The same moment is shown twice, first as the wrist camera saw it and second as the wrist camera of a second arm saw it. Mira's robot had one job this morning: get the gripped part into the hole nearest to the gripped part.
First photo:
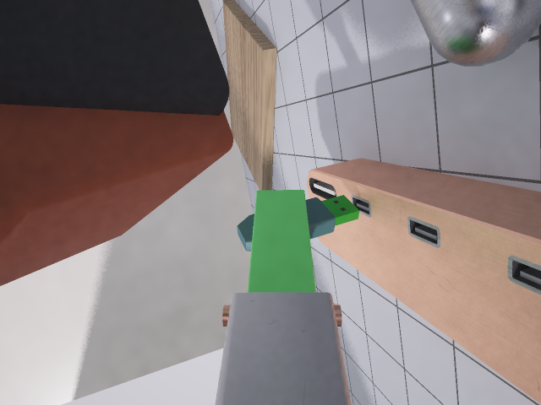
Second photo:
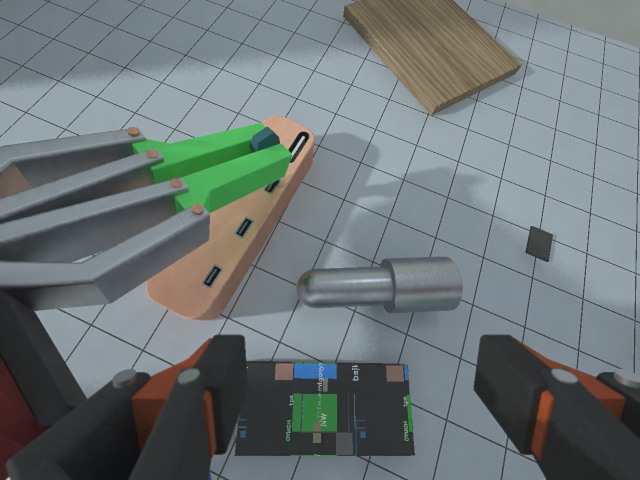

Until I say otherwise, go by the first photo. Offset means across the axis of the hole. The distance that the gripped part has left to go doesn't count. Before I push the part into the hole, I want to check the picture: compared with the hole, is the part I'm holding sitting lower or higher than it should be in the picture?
higher
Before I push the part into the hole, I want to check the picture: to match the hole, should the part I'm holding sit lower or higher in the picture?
lower
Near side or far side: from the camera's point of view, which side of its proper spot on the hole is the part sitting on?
Far side
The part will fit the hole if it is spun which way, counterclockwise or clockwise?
counterclockwise
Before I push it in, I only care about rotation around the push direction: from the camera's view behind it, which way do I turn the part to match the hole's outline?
Counterclockwise
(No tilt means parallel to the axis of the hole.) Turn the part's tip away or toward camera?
toward
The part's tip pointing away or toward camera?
away
